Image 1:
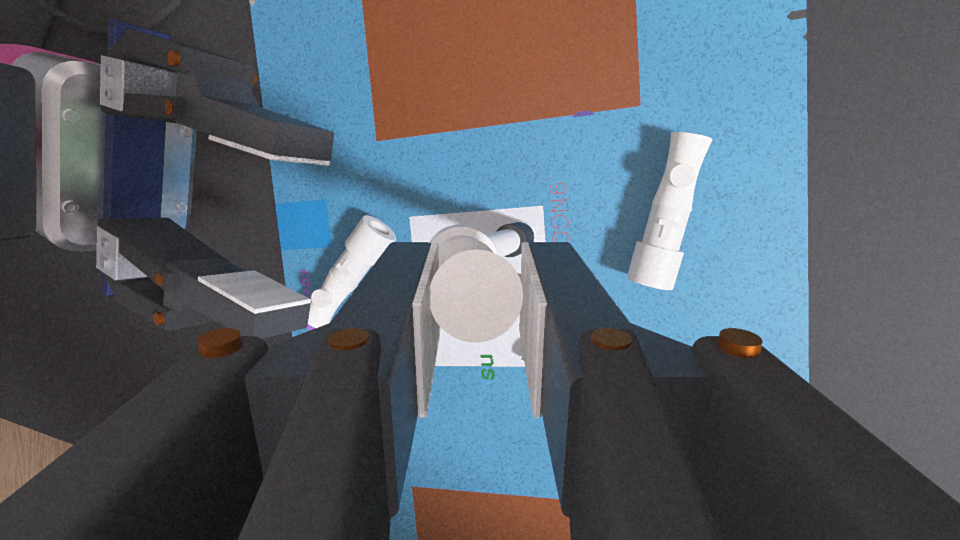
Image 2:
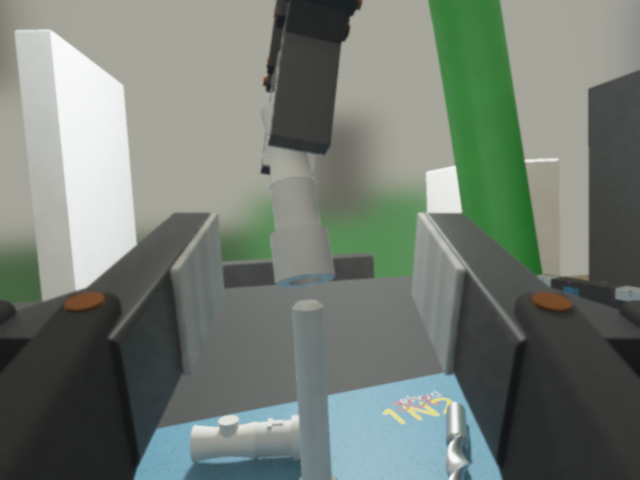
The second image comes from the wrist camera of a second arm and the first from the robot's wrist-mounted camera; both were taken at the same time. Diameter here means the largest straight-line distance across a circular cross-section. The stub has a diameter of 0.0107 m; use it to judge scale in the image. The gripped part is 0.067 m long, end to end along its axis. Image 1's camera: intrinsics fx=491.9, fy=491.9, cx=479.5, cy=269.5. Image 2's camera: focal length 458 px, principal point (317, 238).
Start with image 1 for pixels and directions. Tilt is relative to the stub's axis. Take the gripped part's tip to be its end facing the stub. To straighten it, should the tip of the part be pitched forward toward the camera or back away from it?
The tip should be pitched forward toward the camera.

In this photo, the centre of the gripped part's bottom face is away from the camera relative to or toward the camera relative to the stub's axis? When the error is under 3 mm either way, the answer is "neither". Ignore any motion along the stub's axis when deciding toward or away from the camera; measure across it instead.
neither

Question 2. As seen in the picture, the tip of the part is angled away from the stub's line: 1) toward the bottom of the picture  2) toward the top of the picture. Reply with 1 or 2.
2

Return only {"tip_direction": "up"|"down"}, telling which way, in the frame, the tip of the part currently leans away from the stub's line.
{"tip_direction": "up"}
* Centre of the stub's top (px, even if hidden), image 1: (465, 255)
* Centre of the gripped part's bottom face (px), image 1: (458, 257)
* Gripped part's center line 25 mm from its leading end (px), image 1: (463, 267)
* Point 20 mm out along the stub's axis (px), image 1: (444, 263)
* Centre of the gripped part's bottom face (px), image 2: (305, 281)
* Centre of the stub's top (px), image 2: (307, 302)
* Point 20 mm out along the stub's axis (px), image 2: (304, 244)
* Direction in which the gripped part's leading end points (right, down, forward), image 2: [0.14, 0.95, -0.27]
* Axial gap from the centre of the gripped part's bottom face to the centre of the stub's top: 7.2 mm
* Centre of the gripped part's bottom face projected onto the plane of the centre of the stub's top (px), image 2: (306, 302)
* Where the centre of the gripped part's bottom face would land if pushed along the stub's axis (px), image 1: (465, 255)
